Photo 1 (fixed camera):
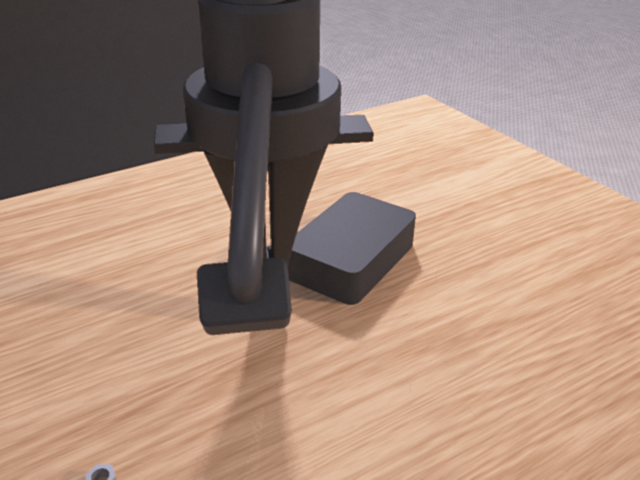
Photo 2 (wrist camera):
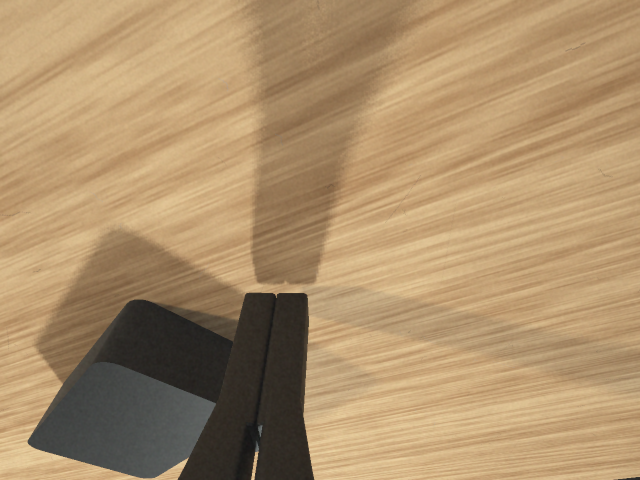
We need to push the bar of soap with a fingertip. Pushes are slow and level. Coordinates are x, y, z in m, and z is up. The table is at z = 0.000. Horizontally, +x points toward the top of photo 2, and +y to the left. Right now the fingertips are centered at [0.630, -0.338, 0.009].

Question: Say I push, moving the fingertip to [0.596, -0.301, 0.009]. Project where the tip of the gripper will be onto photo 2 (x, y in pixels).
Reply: [191, 362]

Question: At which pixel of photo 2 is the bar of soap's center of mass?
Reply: [143, 400]

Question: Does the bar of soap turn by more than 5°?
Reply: No.
